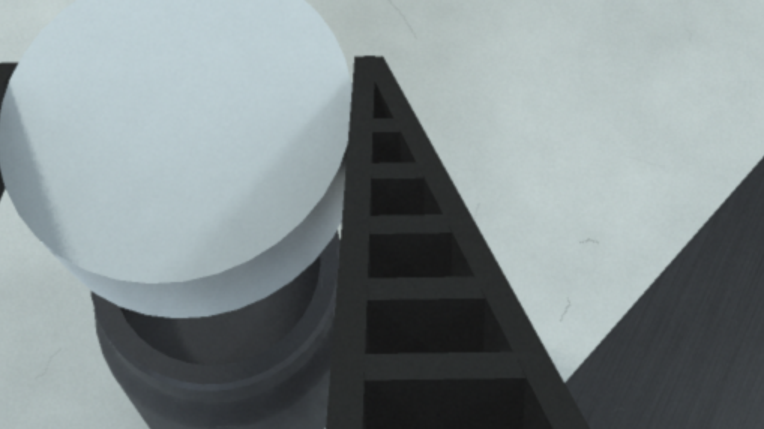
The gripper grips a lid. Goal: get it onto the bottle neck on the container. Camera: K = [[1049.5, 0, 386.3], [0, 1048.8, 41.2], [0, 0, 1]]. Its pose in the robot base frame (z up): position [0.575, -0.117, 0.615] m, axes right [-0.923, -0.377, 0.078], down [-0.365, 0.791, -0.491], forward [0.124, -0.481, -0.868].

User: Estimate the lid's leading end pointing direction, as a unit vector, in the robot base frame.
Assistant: [-0.10, -0.04, -0.99]
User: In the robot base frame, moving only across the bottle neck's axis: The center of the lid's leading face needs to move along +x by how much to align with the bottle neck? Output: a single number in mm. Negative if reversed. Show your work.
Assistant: Move right ≈ -0.3 mm, along [-0.79, -0.61, 0.00]
Move farther from the camera ≈ -6.1 mm, along [0.61, -0.79, 0.00]
x: -0.3 × -0.79 + -6.1 × 0.61 = -3.5 mm
Answer: -3.5
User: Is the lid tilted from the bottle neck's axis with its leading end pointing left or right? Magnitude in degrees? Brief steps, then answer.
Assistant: Leading end at (198, 157)
10 mm back along its center line: (186, 133)
If it were straight, that would be at (193, 133)
The difference has a component of 6.5 px left
At about 6.33 px/mm, that's 6.5 / 6.33 = 1.0 mm
Its tail end leans asin(1.0 / 10) = 6° that way, so its leading end points right
Answer: right, 6°
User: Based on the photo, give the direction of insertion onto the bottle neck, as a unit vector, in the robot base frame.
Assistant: [0.00, 0.00, -1.00]
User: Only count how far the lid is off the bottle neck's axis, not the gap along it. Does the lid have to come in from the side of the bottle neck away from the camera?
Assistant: Yes
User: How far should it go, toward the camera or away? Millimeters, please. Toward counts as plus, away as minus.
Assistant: +6.1 mm
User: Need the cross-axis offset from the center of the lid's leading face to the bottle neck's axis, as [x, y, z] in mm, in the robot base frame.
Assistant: [-3.5, 5.0, 0.0]
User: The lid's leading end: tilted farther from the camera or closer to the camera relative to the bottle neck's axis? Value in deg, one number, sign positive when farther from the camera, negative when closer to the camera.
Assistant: -2
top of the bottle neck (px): (217, 260)
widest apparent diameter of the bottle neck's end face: 247 px
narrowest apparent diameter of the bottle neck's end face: 230 px
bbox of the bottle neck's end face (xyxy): [94, 149, 337, 384]
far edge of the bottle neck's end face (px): (195, 152)
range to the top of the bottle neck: 21.4 cm
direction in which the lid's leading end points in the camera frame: [0.03, 0.49, 0.87]
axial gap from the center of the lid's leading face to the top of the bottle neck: 37.2 mm
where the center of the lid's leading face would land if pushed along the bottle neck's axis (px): (212, 231)
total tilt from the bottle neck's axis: 6°
